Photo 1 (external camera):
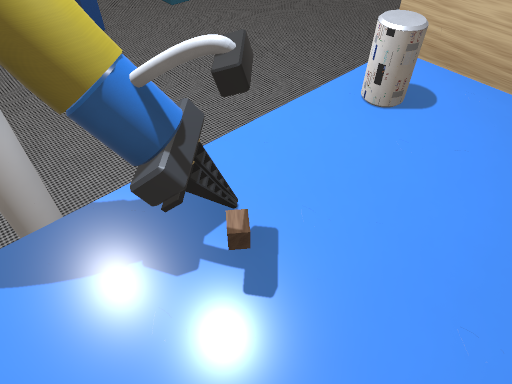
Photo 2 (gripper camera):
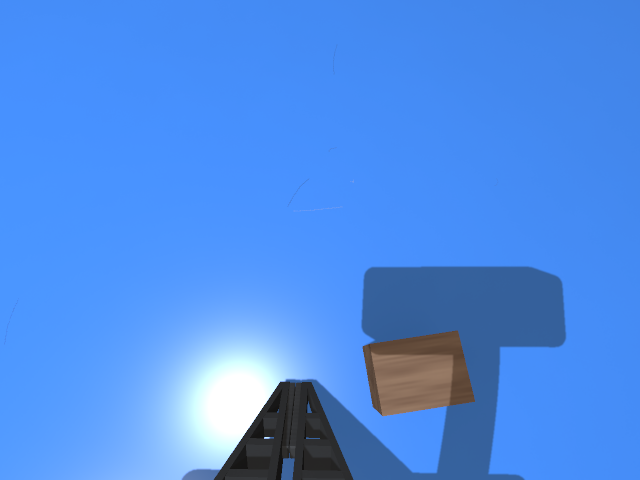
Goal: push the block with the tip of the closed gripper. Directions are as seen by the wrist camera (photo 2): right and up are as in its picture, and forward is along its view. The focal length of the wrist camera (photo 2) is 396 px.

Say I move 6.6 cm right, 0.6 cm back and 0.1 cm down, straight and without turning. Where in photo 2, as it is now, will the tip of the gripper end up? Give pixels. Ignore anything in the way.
(475, 397)

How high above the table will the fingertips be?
1.0 cm

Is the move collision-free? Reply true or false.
false
